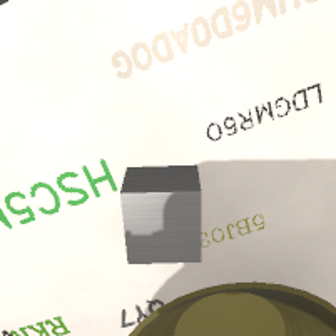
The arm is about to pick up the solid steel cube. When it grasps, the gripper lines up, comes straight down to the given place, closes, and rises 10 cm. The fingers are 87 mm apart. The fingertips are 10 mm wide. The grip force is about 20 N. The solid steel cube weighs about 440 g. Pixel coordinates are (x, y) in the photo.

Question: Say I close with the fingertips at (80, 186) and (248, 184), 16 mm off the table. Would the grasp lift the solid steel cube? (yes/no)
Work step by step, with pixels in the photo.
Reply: Way in: clear.
The fingers overlap it by 22 mm from their tips.
Width at the pads: 37 mm
Once gripped, the pads press on it head-on.
Weight: about 440 g
Center of mass: (163, 213), 17 mm horizontally from the middle of where it's gripped
The pads can hold that.
Answer: yes
